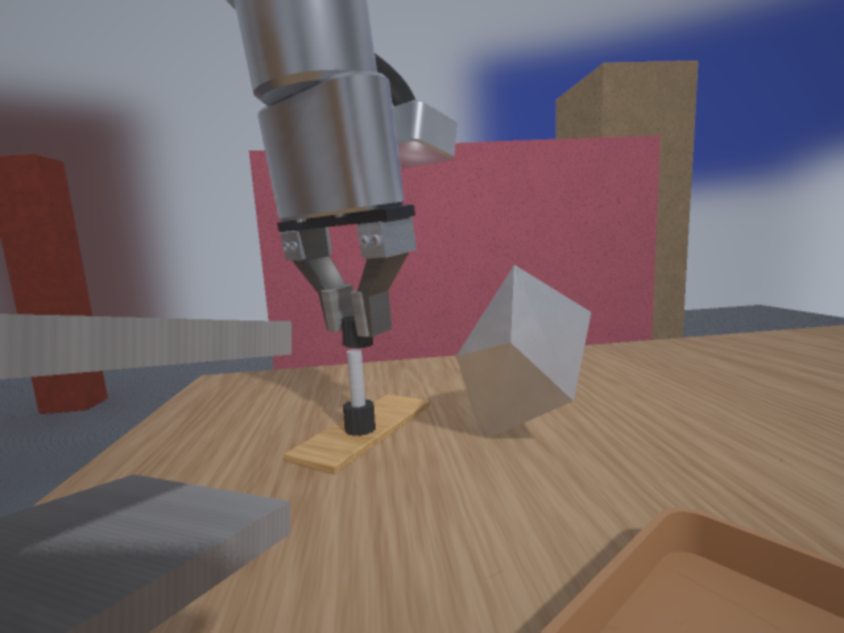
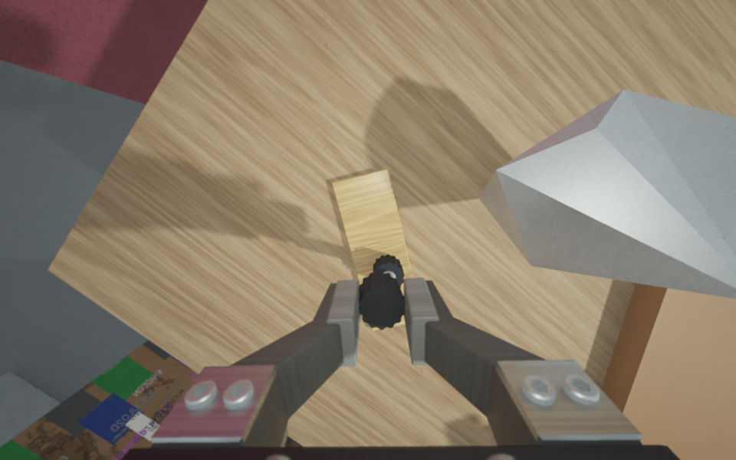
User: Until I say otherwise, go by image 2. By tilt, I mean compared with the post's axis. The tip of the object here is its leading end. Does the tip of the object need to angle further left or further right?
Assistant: Further right

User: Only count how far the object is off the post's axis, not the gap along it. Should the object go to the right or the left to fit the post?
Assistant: It should go to the right.

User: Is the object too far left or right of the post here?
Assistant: left

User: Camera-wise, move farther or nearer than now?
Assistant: Farther

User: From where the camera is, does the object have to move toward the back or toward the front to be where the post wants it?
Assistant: back
